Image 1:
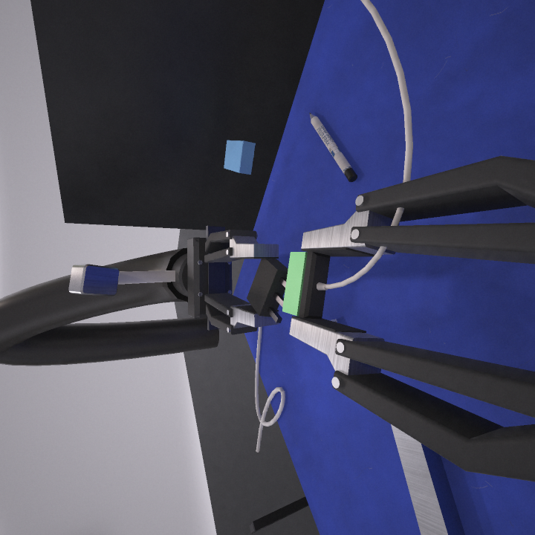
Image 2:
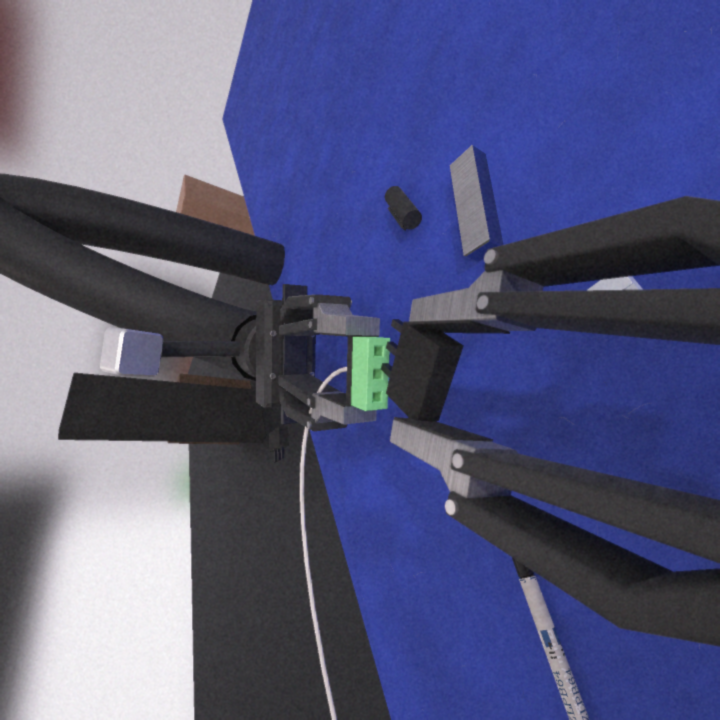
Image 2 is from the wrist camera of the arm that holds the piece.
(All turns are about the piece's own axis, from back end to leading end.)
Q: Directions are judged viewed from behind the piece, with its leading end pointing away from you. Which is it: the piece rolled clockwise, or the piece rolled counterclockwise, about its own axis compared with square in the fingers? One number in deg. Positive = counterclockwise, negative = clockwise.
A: 12

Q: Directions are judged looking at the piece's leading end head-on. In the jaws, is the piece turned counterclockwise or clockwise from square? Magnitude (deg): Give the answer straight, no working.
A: 12 degrees clockwise

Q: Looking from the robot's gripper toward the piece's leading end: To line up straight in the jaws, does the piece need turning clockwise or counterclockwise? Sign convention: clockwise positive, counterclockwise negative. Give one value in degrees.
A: 12

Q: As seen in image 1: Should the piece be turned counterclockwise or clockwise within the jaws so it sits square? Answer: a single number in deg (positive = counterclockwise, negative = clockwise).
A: 12
